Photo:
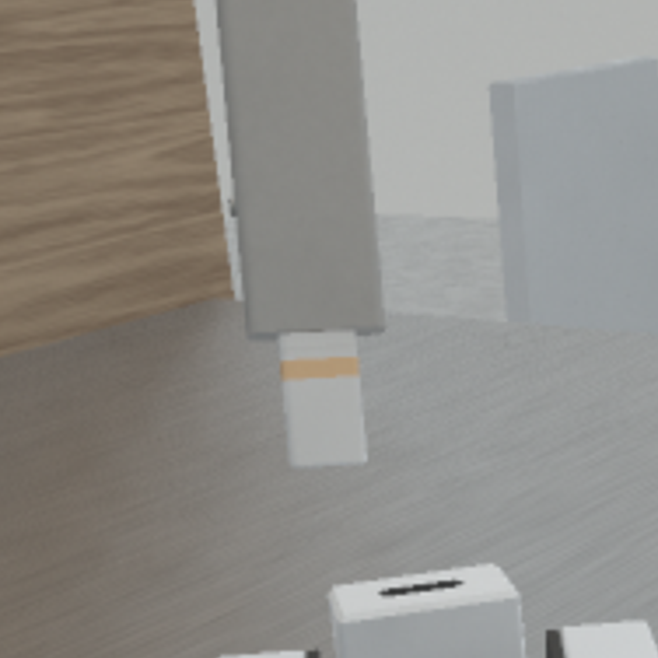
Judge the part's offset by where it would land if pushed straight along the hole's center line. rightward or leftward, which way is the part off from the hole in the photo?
leftward
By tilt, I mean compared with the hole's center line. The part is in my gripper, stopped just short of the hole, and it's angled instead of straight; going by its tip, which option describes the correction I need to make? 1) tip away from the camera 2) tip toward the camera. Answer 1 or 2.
1
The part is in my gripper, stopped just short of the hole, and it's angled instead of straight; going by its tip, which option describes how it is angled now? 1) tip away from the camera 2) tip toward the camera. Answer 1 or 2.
2
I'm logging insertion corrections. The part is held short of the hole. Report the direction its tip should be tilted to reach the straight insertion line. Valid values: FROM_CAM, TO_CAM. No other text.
FROM_CAM
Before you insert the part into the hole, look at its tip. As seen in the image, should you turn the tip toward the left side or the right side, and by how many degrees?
The right side, 1.9 degrees
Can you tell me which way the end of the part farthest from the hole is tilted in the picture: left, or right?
Right
